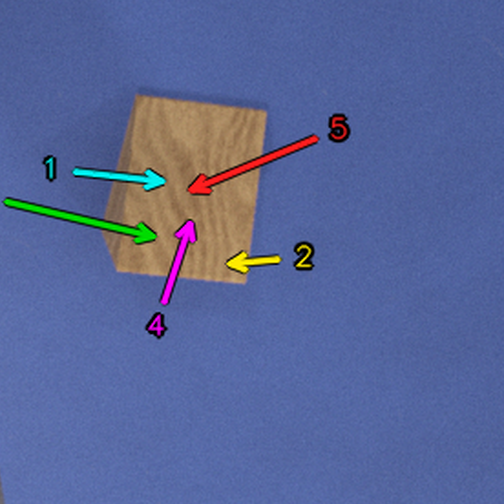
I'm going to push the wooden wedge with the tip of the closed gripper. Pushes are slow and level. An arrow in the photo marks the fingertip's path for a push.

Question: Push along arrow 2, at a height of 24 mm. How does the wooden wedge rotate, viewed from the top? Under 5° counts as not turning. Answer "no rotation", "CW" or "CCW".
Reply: CW
